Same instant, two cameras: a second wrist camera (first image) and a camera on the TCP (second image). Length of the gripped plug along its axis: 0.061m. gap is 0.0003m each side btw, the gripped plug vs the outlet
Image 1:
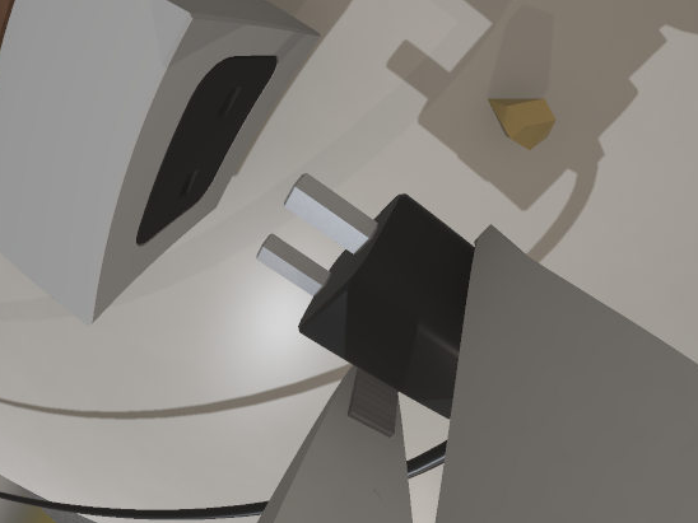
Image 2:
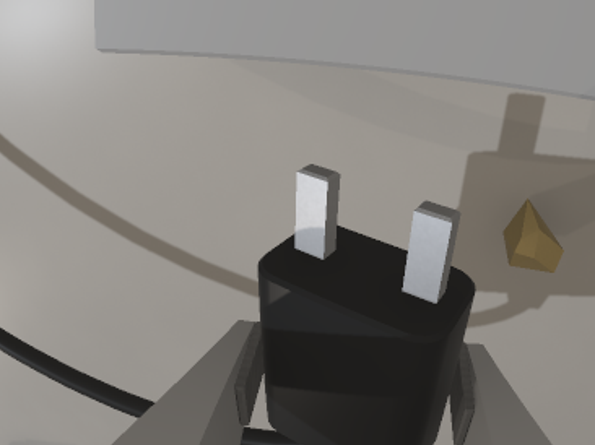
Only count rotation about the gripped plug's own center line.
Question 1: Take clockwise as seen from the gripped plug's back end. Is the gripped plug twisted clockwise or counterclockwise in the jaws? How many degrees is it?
26 degrees counterclockwise

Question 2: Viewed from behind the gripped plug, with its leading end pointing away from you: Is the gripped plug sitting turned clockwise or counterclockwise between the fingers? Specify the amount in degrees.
26 degrees counterclockwise
